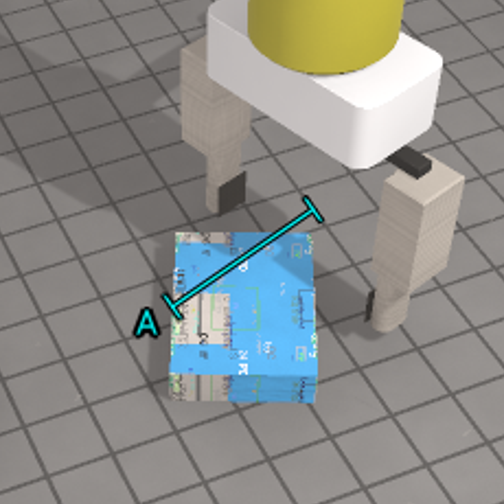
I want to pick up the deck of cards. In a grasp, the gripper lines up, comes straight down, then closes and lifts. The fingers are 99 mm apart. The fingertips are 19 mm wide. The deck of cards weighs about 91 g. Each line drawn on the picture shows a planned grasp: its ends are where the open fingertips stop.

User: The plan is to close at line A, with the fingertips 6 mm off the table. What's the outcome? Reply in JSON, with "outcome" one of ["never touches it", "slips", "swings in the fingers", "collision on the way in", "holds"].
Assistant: {"outcome": "collision on the way in"}
